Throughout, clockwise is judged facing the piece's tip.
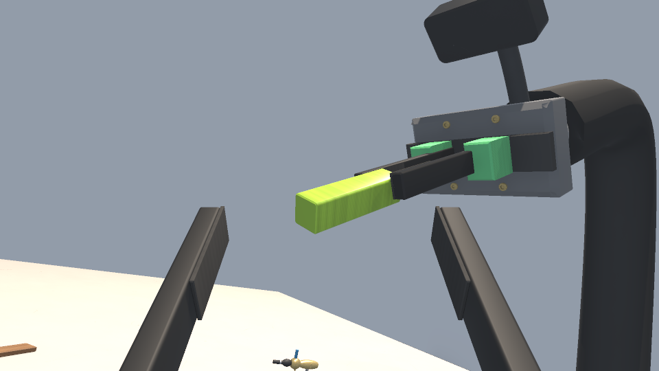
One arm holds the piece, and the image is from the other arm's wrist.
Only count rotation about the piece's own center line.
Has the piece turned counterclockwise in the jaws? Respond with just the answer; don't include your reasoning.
no
